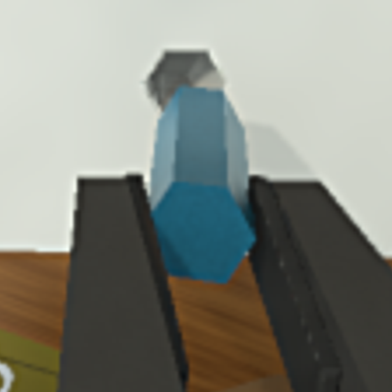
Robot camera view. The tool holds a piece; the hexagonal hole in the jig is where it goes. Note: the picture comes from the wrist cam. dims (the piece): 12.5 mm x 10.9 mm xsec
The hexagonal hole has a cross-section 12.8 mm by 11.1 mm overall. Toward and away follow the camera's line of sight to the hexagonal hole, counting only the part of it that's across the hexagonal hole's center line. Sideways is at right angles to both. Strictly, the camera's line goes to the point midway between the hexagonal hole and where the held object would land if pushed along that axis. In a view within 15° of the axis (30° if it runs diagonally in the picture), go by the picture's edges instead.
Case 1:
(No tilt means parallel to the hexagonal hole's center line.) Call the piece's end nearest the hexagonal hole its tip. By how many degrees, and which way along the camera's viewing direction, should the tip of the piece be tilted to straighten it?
18.3° toward the camera

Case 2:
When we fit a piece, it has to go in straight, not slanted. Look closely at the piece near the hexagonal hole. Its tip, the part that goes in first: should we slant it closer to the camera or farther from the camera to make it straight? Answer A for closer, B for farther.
A

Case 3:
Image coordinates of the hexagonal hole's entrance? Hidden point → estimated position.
(185, 85)

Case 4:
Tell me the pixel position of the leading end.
(200, 124)

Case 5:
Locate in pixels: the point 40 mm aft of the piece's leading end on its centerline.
(199, 226)

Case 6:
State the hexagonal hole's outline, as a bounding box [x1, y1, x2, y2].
[147, 52, 224, 117]

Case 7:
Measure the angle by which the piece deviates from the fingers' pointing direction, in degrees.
23.7 degrees

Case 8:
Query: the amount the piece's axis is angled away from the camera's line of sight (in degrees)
16.3 degrees

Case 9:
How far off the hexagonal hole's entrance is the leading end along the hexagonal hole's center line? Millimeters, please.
11.2 mm

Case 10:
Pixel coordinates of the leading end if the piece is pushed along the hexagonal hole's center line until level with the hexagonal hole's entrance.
(185, 85)
